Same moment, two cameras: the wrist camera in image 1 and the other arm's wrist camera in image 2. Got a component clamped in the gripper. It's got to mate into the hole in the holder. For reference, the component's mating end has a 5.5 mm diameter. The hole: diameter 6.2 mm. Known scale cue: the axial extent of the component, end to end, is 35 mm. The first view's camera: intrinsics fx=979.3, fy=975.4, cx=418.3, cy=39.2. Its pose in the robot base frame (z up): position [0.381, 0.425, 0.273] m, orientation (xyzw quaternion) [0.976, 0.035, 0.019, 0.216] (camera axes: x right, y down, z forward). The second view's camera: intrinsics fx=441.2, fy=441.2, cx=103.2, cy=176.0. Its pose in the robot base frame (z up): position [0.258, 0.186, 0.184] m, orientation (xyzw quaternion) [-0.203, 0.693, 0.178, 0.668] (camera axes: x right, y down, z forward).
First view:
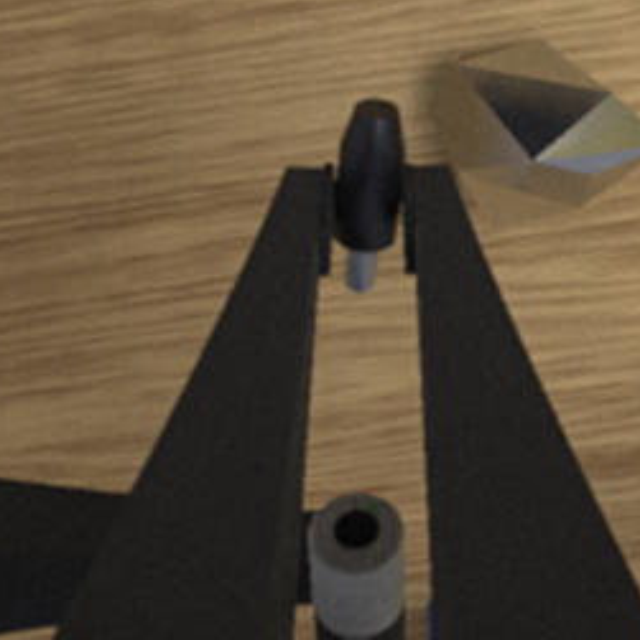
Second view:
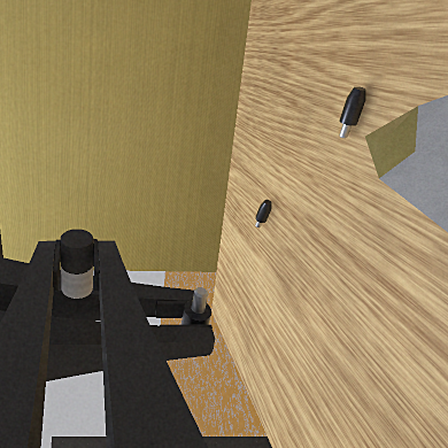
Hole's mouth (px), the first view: [356, 529]
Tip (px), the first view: [359, 286]
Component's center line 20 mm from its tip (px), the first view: [369, 188]
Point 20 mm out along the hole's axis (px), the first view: [351, 411]
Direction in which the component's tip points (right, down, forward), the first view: [-0.11, 0.91, 0.40]
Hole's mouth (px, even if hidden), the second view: [77, 288]
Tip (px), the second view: [201, 290]
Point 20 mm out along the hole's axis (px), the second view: [77, 326]
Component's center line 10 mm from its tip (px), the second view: [198, 308]
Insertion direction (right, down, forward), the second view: [0.02, -0.89, -0.45]
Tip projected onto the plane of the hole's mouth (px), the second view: [201, 290]
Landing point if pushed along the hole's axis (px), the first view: [359, 287]
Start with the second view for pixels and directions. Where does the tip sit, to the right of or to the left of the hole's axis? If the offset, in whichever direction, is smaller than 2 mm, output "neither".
Right
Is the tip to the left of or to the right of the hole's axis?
Right
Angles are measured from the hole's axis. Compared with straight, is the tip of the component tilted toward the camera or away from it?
The tip is tilted 6° toward the camera.
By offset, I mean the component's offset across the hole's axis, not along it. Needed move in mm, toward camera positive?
6 mm
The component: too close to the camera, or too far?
Too far
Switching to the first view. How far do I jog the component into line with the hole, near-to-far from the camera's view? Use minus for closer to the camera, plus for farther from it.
-49 mm
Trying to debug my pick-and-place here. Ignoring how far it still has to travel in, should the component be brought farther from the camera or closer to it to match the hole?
Closer
